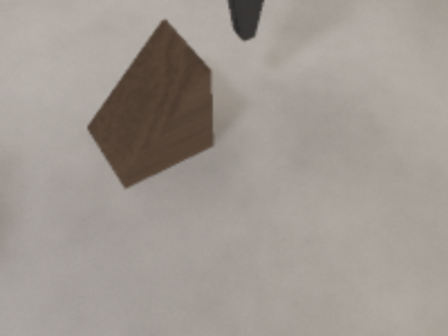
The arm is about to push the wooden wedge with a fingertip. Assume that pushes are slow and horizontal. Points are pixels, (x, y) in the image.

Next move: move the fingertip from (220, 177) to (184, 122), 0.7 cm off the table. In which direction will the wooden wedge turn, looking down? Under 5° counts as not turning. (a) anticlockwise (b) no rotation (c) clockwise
a
